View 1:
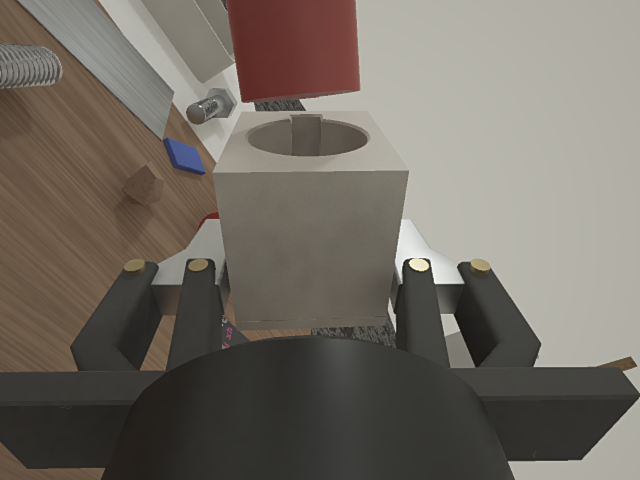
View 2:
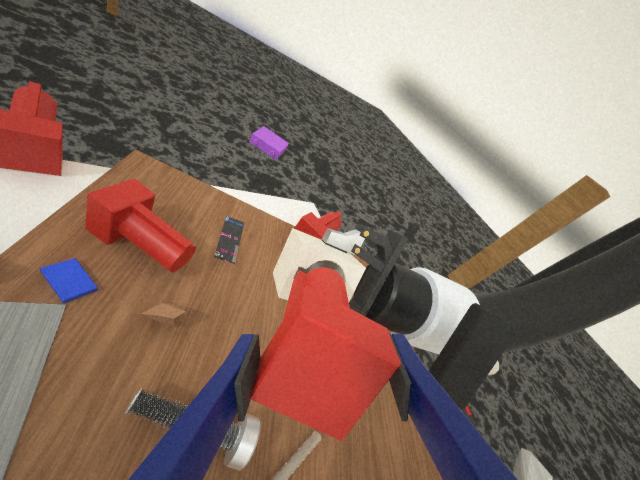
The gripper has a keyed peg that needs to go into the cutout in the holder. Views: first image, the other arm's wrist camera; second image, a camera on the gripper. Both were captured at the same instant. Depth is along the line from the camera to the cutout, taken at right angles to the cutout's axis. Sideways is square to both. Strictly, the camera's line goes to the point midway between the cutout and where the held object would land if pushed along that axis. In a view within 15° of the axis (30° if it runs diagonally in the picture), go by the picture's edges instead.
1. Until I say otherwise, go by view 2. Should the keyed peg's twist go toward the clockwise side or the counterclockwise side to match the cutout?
counterclockwise
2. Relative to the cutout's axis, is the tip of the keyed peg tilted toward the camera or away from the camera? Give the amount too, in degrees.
away, 8°
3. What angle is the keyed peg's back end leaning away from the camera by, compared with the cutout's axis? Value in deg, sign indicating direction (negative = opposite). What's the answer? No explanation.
-8
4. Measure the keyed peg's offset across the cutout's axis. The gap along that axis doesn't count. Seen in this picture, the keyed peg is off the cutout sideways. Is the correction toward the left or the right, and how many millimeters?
Toward the right, 2.7 mm
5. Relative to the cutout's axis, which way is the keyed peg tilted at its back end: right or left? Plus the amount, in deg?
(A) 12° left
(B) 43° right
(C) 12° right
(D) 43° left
A
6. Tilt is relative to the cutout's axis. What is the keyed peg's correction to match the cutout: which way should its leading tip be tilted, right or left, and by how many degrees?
Left, 12 degrees
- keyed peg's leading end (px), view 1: (301,96)
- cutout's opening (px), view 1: (308,134)
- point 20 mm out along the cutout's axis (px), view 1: (307,48)
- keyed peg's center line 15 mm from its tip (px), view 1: (294,29)
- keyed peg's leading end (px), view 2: (322,288)
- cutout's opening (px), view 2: (323,282)
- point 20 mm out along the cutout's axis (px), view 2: (331,295)
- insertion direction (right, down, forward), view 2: [-0.25, -0.27, 0.93]
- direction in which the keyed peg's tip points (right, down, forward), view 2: [0.00, -0.26, 0.97]
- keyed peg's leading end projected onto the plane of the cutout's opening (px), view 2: (319,283)
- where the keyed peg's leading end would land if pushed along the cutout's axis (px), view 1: (301,132)
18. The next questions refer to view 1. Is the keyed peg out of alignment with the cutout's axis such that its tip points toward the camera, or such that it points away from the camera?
toward
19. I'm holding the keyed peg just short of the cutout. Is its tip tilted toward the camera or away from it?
Toward the camera.
